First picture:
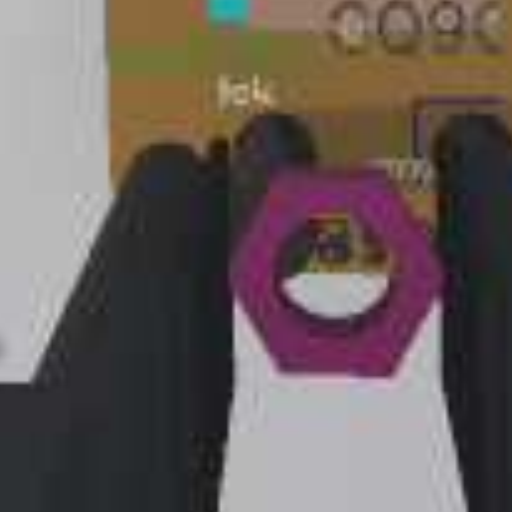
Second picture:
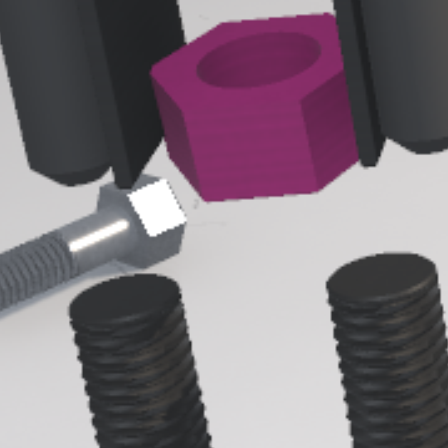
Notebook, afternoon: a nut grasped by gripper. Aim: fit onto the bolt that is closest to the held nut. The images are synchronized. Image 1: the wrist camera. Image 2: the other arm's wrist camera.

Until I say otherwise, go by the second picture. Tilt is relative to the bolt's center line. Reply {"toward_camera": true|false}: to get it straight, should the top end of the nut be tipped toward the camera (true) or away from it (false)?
{"toward_camera": false}
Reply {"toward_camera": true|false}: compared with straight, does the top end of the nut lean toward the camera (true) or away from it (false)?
{"toward_camera": true}
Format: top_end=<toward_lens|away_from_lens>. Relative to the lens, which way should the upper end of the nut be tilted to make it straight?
top_end=away_from_lens
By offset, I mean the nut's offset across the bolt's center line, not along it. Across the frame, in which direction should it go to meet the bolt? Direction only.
right
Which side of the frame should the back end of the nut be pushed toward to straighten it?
Right
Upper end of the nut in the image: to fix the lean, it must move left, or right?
right
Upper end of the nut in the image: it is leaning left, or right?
left
